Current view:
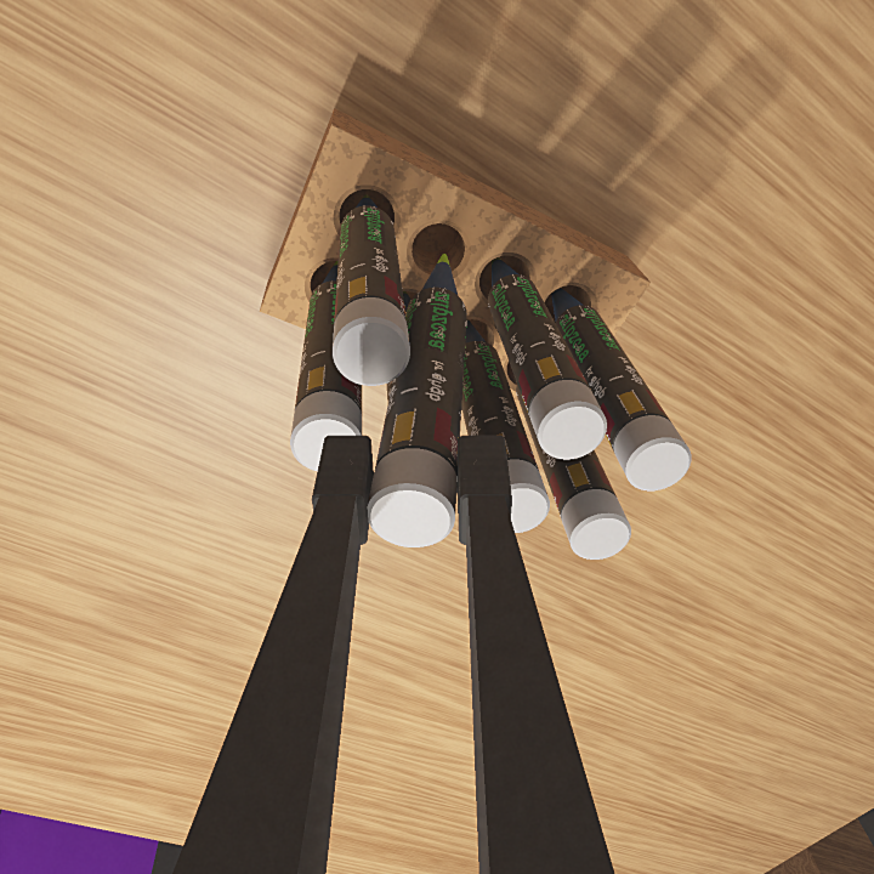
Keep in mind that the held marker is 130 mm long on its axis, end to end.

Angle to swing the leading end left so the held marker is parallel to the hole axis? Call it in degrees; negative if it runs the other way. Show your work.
Leading end at (444, 256)
50 mm back along its center line: (435, 326)
If it were straight, that would be at (461, 316)
The difference has a component of 28.2 px left
At about 3.43 px/mm, that's 28.2 / 3.43 = 8.2 mm
Its tail end leans asin(8.2 / 50) = 9° that way, so its leading end points right
So: 9

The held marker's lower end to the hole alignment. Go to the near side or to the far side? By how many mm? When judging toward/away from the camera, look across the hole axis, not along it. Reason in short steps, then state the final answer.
Leading end at (444, 256), hole at (438, 251)
Gap along the axis ≈ 12.9 mm
Pushed straight in, it lands at (440, 243)
Its miss has a component of 7.2 px to the near side
Scale that way ≈ 2.65 px/mm
Offset = 7.2 / 2.65 = 2.7 mm
So: far side, 2.7 mm

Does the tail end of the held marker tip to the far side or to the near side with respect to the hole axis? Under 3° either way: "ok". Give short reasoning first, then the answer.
Leading end at (444, 256)
50 mm back along its center line: (435, 326)
If it were straight, that would be at (461, 316)
The difference has a component of 3.1 px to the far side
At about 3.11 px/mm, that's 3.1 / 3.11 = 1.0 mm
Its tail end leans asin(1.0 / 50) = 1° that way, so its leading end points to the near side
So: ok

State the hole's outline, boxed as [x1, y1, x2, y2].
[412, 225, 465, 277]

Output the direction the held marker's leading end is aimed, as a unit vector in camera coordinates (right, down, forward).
[0.06, -0.62, 0.79]

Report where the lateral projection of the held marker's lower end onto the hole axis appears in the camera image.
(442, 264)
